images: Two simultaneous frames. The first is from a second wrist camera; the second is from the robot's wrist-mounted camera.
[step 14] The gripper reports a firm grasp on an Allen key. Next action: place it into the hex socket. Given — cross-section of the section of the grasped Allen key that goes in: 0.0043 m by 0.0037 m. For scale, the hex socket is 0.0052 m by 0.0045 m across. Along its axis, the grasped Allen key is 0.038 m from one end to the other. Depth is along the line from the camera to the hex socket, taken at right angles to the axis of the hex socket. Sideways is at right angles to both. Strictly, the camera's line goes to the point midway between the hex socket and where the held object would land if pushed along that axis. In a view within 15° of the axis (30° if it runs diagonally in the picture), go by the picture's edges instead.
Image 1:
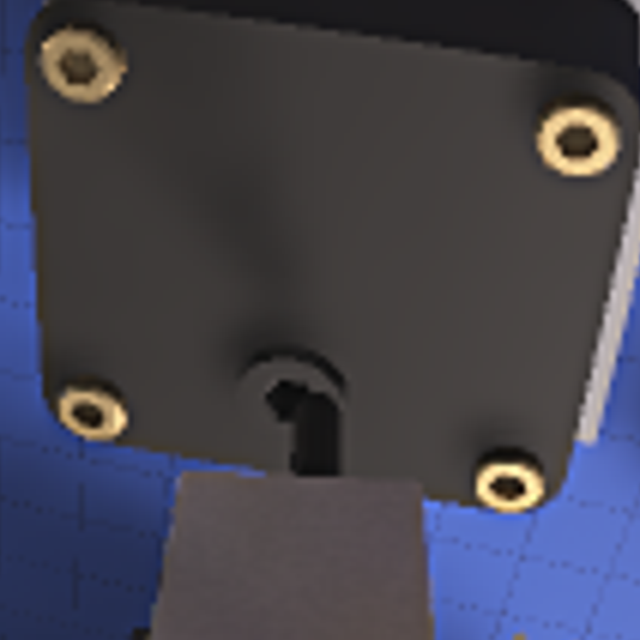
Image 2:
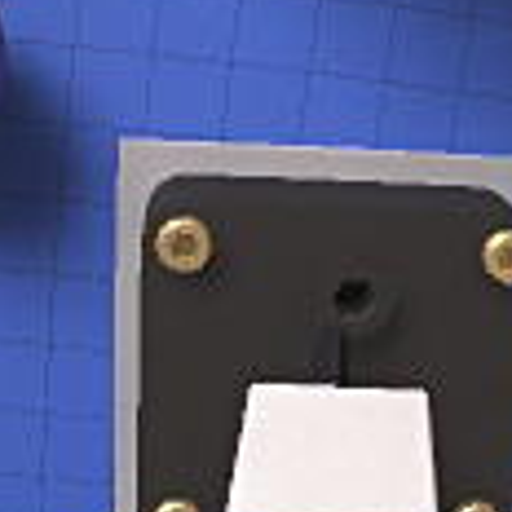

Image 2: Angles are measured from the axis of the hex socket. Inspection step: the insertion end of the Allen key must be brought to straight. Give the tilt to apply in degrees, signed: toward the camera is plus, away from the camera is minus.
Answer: -6.8°
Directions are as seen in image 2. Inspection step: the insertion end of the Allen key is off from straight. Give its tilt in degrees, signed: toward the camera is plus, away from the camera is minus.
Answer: 6.8°
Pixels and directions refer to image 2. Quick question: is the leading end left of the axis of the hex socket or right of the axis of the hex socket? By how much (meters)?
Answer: left, 0.0045 m
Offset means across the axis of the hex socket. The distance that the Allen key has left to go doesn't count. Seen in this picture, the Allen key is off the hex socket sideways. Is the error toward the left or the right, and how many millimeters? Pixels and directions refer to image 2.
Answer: Toward the left, 4.5 mm
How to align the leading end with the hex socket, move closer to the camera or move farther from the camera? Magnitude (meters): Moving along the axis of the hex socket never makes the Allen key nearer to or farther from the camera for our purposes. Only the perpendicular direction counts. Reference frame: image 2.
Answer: closer, 0.0019 m
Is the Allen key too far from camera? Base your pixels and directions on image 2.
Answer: Yes
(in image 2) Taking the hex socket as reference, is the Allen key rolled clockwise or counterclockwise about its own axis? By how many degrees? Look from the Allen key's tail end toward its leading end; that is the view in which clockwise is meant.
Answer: Can't tell exactly from this view: somewhere between 3.0° clockwise and 29.0° counterclockwise. A closer look or another angle would help.
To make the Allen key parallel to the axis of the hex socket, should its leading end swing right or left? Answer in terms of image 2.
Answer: left
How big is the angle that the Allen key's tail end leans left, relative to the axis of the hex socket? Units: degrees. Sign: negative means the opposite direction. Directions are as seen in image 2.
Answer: 12.3
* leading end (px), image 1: [317, 410]
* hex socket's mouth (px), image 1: [290, 402]
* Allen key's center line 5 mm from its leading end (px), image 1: [316, 439]
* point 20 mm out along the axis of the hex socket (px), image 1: [245, 555]
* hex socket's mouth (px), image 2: [354, 299]
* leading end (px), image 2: [332, 338]
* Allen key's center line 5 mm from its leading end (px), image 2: [331, 359]
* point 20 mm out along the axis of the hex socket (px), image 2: [381, 354]
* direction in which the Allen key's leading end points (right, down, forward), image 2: [0.03, -0.47, 0.88]
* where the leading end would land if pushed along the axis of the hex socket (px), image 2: [328, 326]
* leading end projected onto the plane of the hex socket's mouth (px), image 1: [326, 378]
